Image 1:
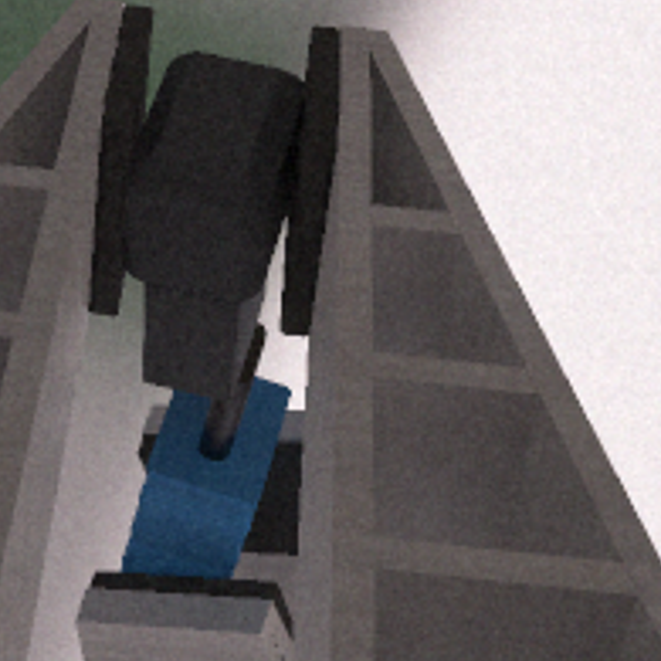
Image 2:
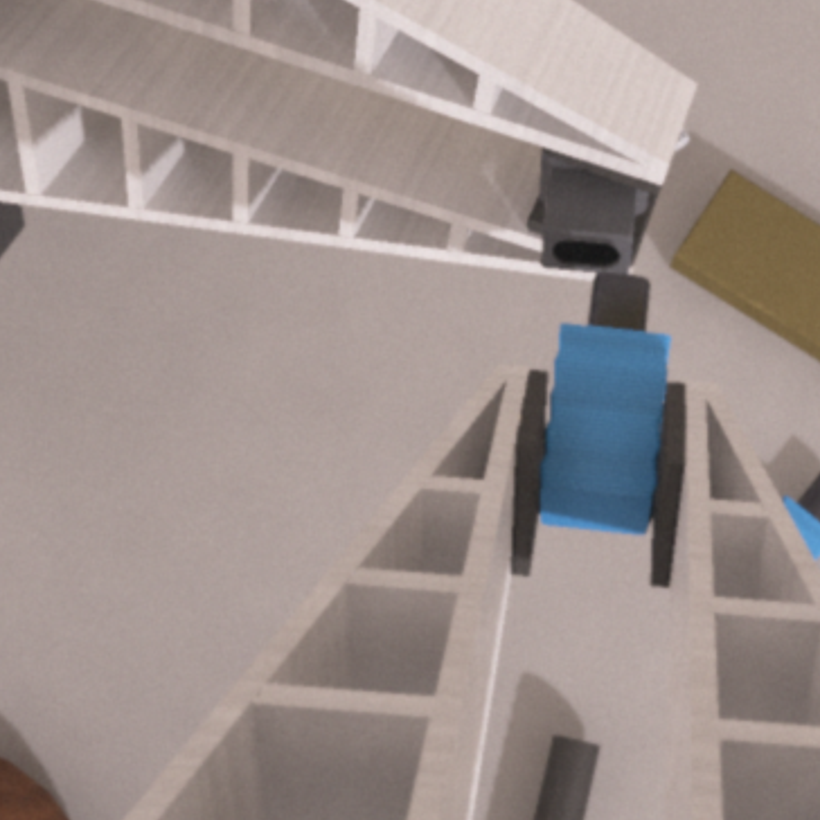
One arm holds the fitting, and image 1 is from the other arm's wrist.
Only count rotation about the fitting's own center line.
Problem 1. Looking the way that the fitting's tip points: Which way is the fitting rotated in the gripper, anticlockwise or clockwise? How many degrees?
0.1 degrees anticlockwise
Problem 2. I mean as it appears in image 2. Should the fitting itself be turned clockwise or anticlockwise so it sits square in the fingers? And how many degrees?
0.1 degrees clockwise
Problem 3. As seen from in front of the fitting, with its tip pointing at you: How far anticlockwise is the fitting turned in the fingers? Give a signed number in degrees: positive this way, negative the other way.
-0.1
